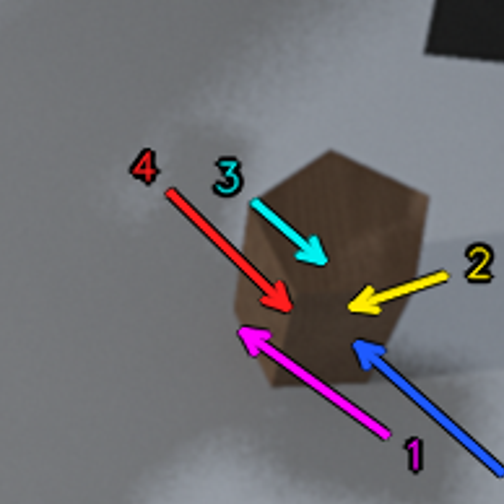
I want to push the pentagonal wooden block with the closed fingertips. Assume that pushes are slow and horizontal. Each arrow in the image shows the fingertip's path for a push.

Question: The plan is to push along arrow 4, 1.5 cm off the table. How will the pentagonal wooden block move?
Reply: It slides, and turns counterclockwise by about 40° (seen from above).
